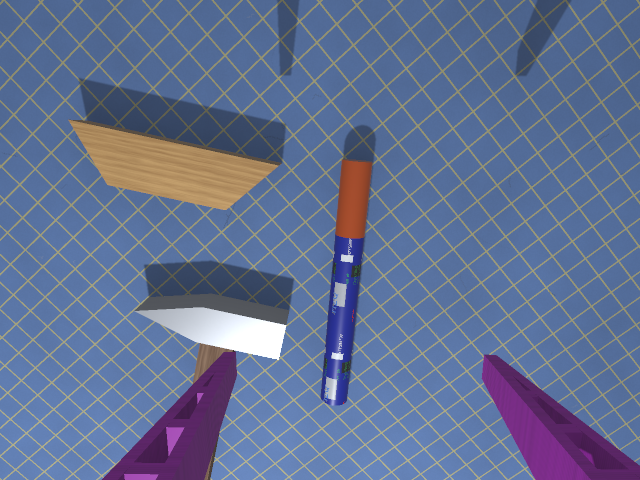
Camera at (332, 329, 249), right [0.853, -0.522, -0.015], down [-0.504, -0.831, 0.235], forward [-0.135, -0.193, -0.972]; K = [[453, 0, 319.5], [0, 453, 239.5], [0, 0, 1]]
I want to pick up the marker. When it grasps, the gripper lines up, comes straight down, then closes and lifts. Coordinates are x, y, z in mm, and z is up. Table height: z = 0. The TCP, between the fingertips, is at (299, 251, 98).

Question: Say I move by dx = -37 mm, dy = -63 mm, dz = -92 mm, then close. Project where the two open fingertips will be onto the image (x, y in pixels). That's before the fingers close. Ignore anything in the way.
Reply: (273, 397) and (423, 399)

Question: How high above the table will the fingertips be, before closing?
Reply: 6 mm

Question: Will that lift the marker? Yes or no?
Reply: Yes
